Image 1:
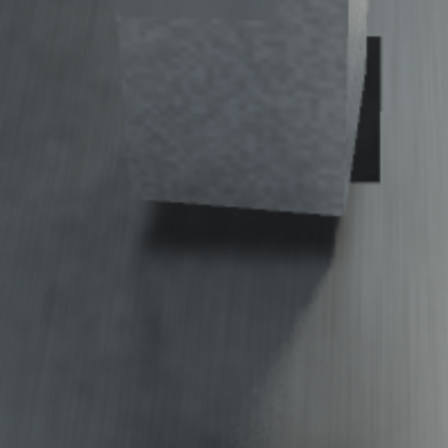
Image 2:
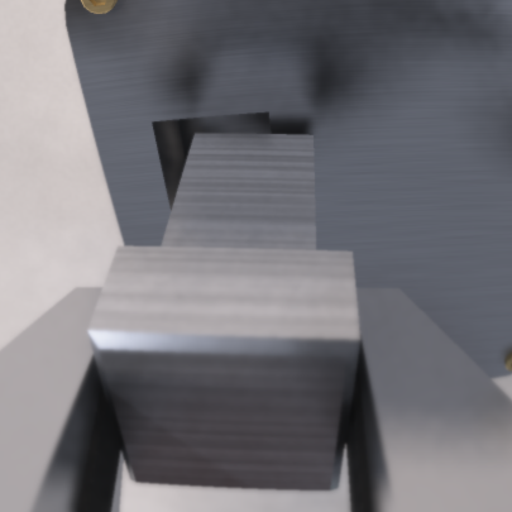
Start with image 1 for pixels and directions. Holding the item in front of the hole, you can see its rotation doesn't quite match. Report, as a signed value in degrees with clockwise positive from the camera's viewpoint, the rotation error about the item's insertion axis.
+5.0 degrees
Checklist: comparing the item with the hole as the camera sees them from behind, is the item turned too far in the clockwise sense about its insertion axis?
Yes
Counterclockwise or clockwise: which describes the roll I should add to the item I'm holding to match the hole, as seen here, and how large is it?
Counterclockwise, 5.0°.
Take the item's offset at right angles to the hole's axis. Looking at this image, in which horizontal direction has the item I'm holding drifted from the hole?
To the left.
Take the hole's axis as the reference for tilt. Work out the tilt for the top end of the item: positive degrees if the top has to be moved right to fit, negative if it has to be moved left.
-2.5°
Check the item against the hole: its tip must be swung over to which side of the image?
Right
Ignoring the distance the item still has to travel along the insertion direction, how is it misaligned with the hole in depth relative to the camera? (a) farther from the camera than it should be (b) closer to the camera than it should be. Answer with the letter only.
b
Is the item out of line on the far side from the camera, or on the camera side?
On the camera side, 5.1 mm.
